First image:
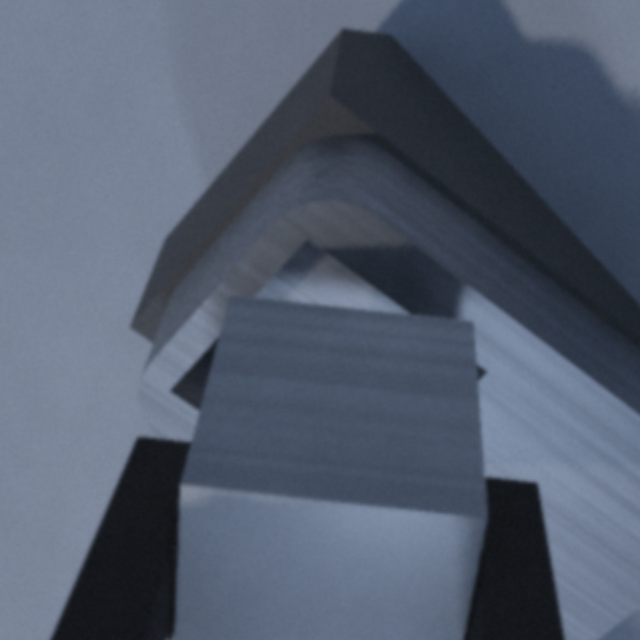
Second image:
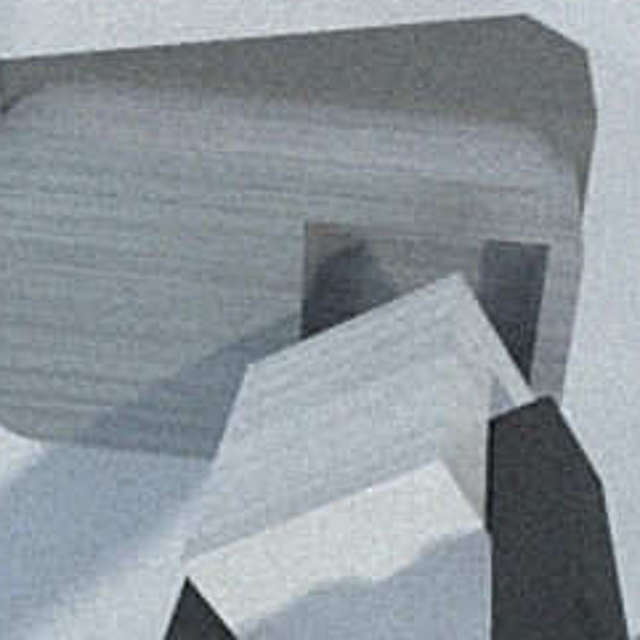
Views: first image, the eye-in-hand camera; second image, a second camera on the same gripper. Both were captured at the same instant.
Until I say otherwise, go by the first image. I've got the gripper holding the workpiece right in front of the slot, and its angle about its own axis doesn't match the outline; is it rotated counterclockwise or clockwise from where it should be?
It's rotated 33° counterclockwise from where it should be.
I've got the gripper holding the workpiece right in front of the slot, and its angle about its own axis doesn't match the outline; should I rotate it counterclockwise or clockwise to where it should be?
Rotate it 33° clockwise.
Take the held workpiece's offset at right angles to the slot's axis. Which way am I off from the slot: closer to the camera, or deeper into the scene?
Closer to the camera.
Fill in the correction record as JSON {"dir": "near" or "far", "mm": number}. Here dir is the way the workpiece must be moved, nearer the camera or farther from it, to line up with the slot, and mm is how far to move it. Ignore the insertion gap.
{"dir": "far", "mm": 4.0}
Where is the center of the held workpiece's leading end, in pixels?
[340, 407]
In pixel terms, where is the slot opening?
[326, 381]
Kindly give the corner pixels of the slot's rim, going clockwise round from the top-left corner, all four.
[307, 238], [488, 372], [344, 508], [168, 391]
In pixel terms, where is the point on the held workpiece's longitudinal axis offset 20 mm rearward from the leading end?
[332, 496]
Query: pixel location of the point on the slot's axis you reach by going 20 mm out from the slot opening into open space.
[316, 462]
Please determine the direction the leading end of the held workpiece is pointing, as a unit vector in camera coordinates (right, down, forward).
[0.03, -0.48, 0.88]
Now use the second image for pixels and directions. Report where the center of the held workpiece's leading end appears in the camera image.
[410, 410]
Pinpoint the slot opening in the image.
[417, 337]
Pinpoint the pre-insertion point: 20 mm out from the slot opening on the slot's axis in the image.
[407, 415]
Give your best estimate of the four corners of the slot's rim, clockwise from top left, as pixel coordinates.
[304, 220], [549, 245], [521, 444], [296, 421]
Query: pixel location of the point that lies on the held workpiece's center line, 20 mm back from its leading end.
[397, 500]
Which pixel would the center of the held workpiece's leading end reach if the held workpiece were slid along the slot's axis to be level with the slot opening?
[416, 364]
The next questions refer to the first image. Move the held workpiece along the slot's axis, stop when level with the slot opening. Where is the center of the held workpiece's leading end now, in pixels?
[345, 361]
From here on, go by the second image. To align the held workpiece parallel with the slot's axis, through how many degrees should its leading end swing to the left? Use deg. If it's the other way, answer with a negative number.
0
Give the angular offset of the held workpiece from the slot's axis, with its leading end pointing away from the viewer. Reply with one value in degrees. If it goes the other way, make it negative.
0
